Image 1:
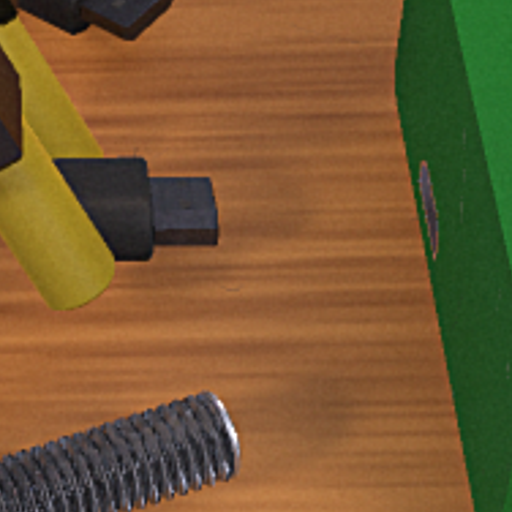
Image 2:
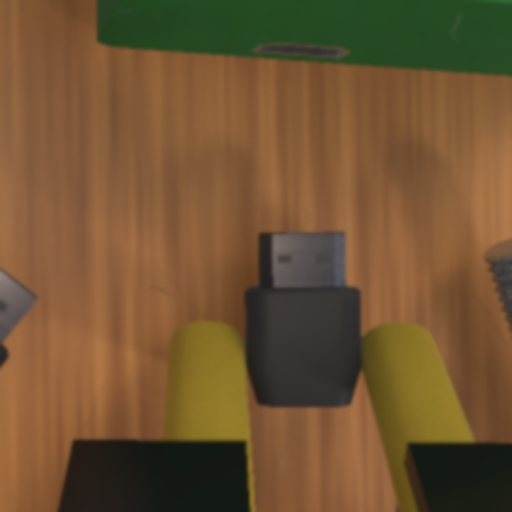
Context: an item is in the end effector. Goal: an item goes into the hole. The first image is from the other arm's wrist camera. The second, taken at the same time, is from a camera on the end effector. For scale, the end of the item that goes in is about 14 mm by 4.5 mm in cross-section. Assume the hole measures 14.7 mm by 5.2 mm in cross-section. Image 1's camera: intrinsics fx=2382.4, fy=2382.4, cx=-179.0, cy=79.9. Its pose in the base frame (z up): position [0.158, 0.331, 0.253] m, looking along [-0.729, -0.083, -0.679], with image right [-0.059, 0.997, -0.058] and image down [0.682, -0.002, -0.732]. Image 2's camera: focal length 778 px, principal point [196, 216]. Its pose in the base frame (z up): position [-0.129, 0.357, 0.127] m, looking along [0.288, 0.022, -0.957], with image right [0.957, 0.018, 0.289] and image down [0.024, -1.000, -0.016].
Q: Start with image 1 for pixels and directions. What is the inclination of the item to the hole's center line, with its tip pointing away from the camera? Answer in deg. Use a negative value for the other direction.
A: 0.4

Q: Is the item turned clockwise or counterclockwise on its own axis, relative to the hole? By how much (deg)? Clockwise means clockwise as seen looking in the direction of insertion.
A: 17.6° counterclockwise

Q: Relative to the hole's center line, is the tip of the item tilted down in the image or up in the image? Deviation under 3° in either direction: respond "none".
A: none

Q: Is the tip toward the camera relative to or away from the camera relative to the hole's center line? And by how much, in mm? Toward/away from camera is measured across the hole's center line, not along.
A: 0.2 mm away

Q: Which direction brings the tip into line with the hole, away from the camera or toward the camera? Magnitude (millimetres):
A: 0.2 mm toward

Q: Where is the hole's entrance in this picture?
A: [429, 205]

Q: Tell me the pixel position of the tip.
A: [213, 207]

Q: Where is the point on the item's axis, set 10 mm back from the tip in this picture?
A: [141, 208]

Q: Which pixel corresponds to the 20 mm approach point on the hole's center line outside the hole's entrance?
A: [283, 206]

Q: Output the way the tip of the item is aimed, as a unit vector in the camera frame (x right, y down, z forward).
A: [1.00, -0.02, -0.06]

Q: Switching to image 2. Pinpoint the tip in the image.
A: [301, 232]

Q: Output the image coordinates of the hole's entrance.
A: [303, 50]

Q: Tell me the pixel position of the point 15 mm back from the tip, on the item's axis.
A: [302, 324]

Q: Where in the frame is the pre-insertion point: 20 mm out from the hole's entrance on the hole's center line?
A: [303, 172]

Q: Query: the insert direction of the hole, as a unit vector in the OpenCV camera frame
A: [0.00, -1.00, 0.02]

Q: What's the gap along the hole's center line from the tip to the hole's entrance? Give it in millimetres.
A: 29.6 mm

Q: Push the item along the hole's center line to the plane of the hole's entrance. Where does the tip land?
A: [302, 50]

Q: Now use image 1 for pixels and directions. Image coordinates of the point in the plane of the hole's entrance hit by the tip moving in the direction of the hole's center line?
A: [429, 205]
